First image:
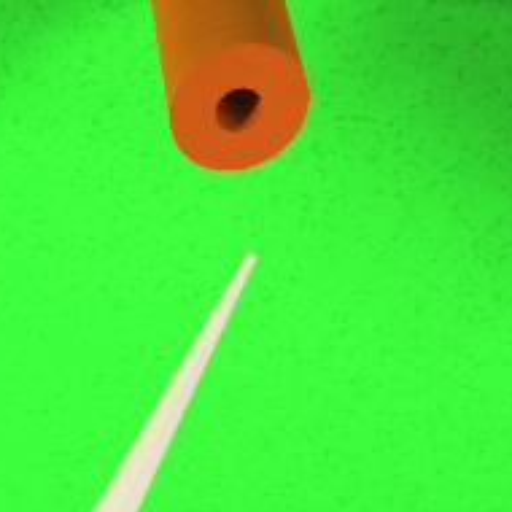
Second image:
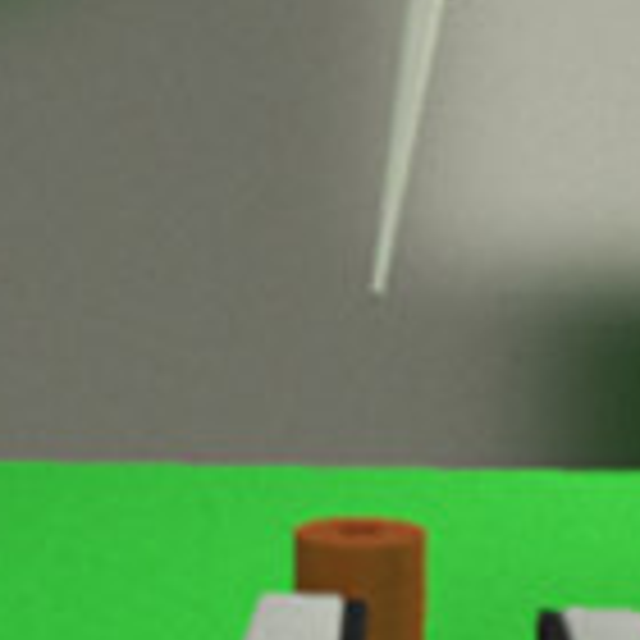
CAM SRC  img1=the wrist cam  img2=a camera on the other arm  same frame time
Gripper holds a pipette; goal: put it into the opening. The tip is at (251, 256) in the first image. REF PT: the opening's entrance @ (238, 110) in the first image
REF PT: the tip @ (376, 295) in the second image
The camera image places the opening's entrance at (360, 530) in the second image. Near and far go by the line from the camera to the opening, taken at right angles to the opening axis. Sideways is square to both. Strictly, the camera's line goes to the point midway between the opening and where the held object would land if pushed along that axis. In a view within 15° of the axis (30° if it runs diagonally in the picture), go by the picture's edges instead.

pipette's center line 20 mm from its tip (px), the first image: (183, 384)
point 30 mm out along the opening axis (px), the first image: (266, 238)
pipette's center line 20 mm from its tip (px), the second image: (396, 174)
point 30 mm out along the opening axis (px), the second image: (362, 322)
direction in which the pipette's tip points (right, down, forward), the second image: [-0.14, 0.92, -0.36]
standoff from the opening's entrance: 33.8 mm
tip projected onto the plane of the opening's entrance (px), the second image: (373, 528)
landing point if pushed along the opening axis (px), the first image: (222, 109)
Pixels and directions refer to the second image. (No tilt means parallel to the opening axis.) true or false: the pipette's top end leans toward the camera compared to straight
false
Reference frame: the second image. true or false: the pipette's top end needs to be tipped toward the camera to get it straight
true
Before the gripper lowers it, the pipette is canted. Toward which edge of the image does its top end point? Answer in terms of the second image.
Right
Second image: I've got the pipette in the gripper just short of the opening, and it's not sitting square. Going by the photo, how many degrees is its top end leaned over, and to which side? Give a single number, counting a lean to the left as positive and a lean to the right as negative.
-8°
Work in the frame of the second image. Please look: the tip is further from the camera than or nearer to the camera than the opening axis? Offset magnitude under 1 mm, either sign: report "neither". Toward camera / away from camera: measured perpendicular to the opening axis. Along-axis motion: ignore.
further
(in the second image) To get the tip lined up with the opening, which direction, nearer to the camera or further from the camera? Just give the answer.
nearer
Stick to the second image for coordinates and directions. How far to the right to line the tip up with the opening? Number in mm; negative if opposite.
-1.9
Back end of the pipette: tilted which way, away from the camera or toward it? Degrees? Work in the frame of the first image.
Away from the camera, 10°
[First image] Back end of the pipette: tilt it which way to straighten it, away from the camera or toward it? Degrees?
Toward the camera, 10°
